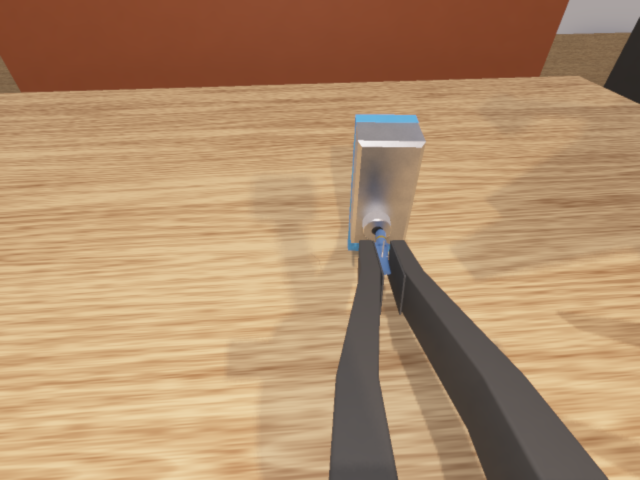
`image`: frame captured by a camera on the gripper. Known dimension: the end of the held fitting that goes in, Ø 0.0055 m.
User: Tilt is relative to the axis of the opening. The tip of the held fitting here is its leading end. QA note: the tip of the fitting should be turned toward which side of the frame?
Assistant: Left
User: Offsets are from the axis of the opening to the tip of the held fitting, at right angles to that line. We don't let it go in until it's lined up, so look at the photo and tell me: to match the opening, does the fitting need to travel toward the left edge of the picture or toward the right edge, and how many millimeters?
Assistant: Toward the left edge, 1.7 mm
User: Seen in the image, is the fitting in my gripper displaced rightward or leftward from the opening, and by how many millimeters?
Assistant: Rightward, 1.7 mm
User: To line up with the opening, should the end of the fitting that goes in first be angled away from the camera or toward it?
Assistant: toward
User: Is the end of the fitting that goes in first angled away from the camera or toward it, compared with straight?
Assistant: away
